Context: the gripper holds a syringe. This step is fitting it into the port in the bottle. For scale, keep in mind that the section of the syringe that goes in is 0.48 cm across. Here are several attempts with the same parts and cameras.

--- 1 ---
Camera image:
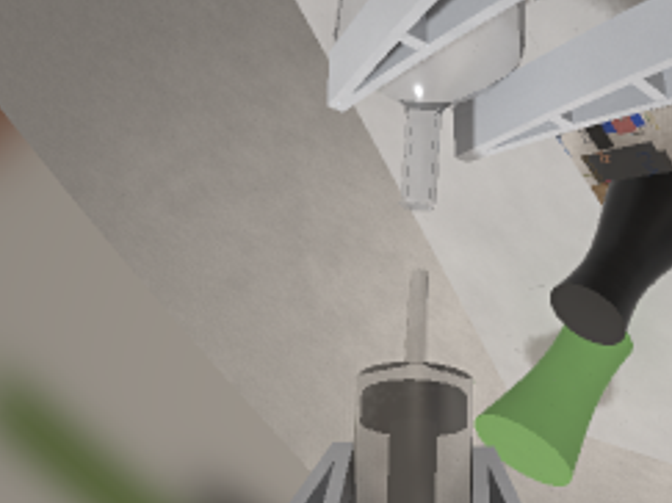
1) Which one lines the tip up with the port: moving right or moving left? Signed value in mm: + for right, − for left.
-1.1

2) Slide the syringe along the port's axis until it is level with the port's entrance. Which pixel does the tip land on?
[423, 204]

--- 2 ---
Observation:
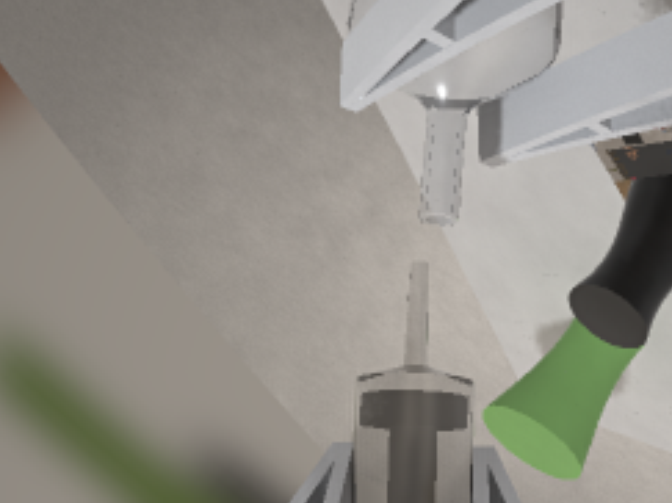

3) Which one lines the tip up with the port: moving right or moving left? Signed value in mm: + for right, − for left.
3.1

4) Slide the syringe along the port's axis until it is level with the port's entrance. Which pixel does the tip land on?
[422, 229]

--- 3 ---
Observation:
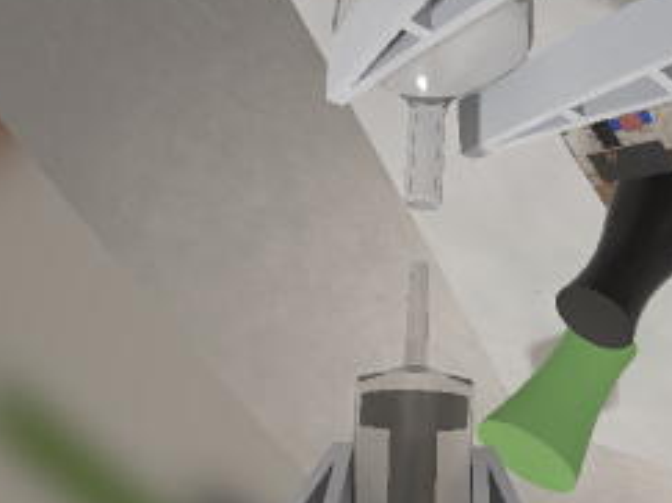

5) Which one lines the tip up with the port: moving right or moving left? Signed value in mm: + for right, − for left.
0.0

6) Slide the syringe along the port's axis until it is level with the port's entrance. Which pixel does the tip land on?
[422, 205]

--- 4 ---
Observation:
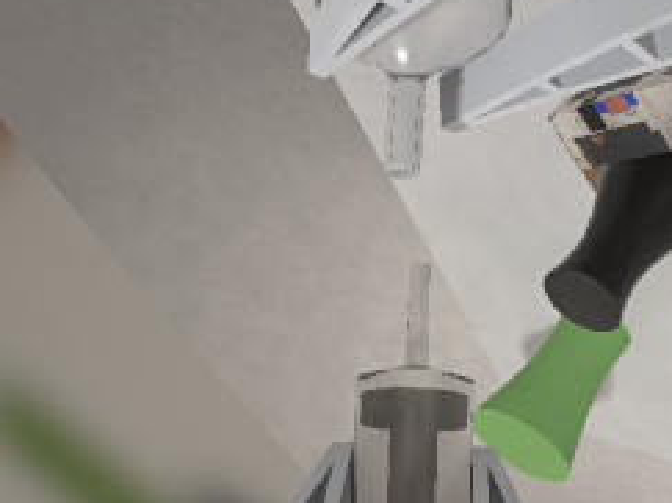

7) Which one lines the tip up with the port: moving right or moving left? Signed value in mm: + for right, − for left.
-4.9

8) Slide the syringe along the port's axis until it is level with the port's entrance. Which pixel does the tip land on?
[424, 173]

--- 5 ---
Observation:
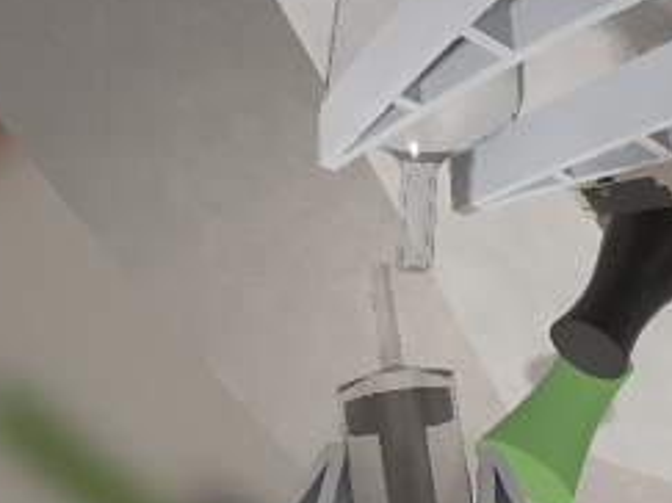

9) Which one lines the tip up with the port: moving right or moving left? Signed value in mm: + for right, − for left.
7.5

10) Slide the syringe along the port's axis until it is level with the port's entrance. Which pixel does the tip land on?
[378, 260]
